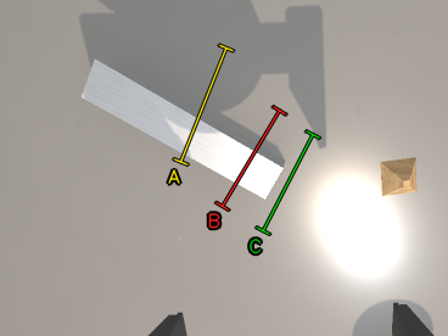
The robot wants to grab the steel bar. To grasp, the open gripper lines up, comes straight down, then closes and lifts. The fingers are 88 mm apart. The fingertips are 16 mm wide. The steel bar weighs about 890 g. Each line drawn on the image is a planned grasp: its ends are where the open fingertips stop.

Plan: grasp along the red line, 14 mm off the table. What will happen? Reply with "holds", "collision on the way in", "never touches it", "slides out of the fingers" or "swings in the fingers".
swings in the fingers
